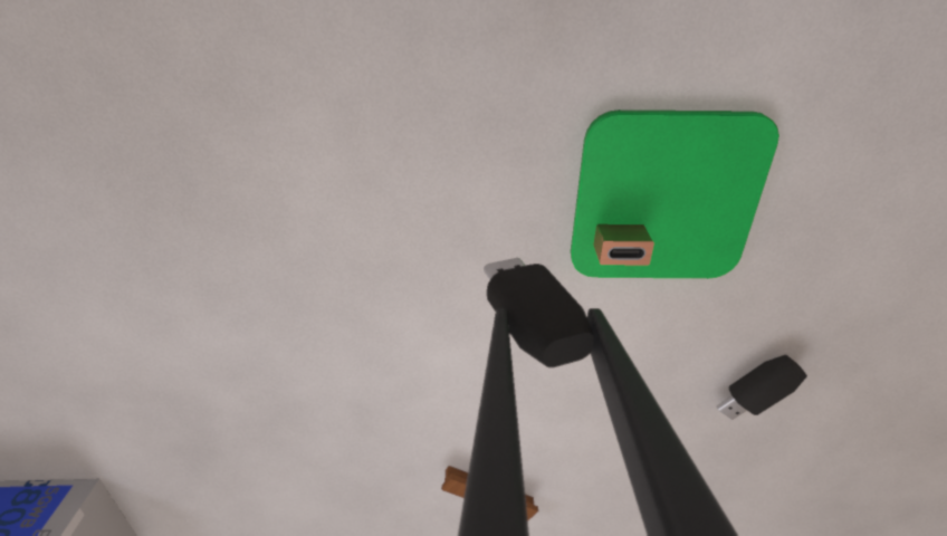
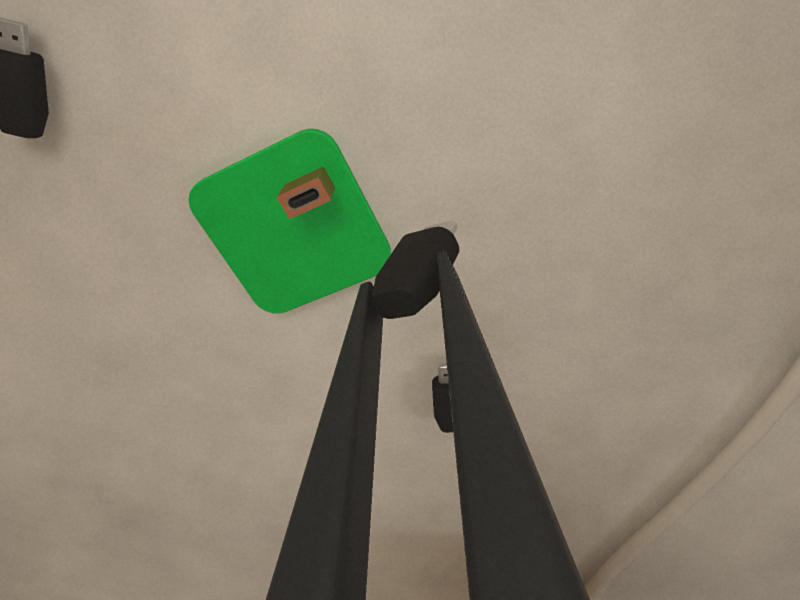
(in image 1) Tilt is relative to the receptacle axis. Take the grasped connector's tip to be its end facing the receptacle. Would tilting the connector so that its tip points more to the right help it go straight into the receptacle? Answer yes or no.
yes

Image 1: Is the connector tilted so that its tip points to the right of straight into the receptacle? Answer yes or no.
no

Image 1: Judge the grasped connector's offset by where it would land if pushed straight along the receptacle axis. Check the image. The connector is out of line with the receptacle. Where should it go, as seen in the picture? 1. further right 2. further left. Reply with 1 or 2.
1

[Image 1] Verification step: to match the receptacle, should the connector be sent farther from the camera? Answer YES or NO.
YES

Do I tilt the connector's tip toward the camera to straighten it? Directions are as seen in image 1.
No.

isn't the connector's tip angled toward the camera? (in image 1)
yes

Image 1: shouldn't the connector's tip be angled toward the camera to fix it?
no
